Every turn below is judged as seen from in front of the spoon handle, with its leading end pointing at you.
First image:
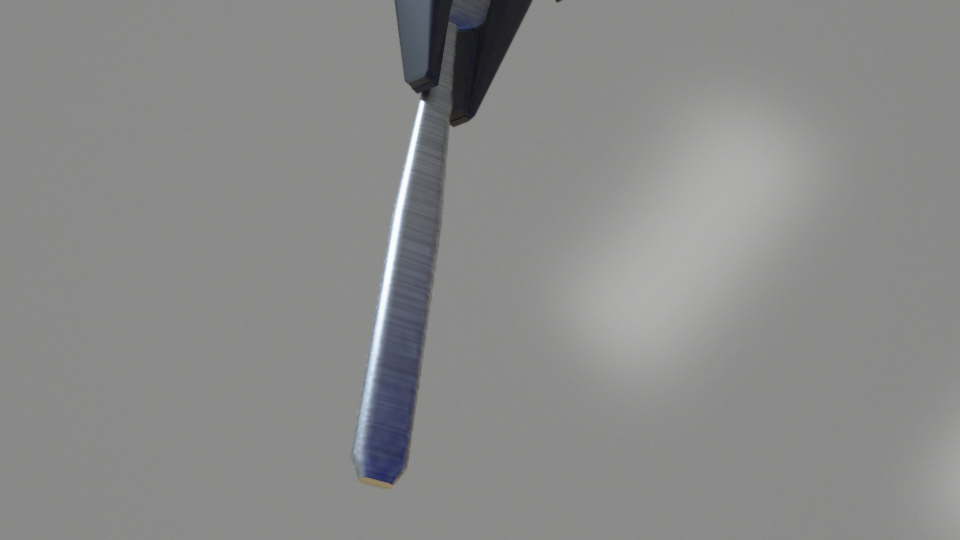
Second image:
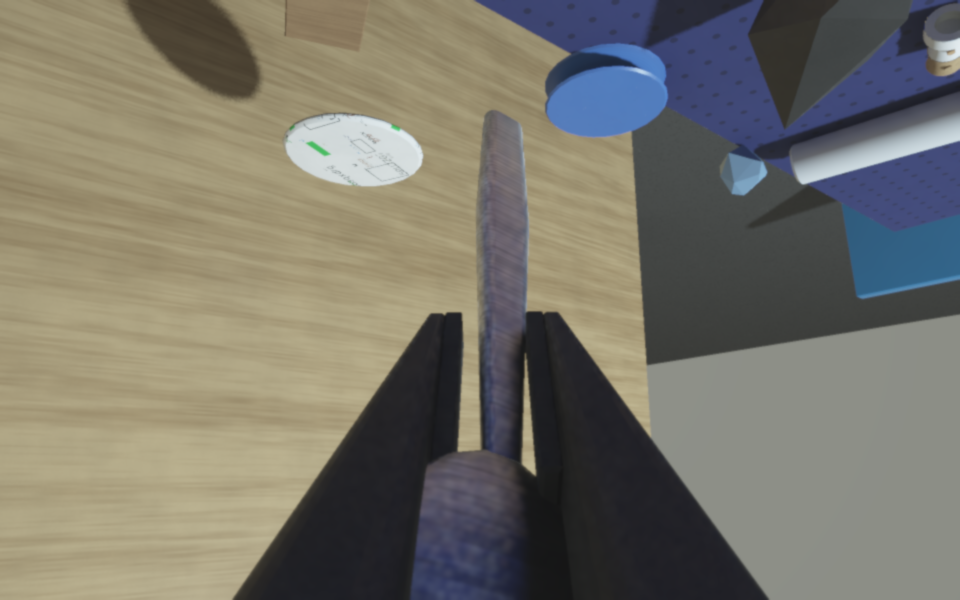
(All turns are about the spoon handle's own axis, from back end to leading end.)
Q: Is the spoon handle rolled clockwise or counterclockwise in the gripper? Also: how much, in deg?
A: Counterclockwise, 30°
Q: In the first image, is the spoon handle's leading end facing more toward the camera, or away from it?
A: Toward
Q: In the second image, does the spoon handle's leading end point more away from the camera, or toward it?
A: Away
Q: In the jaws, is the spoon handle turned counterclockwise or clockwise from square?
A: Counterclockwise
